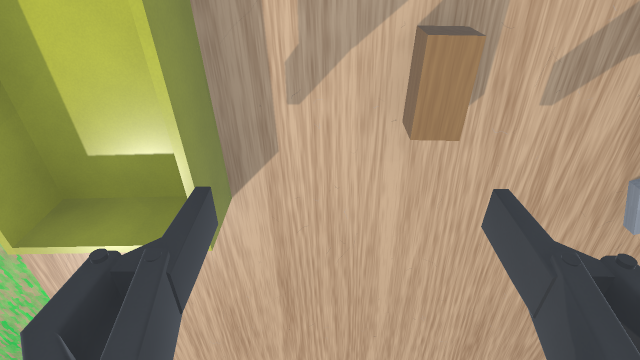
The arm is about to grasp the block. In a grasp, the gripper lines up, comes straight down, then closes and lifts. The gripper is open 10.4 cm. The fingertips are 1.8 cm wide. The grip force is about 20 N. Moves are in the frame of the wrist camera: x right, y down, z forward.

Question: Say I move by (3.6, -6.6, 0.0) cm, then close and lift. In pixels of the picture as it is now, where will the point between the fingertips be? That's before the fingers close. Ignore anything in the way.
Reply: (444, 36)

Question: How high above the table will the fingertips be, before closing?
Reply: 0.9 cm

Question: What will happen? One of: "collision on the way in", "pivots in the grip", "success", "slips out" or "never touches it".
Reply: success

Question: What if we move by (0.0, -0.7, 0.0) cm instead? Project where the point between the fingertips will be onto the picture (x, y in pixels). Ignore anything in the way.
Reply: (350, 188)

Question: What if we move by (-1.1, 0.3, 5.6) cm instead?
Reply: (320, 205)
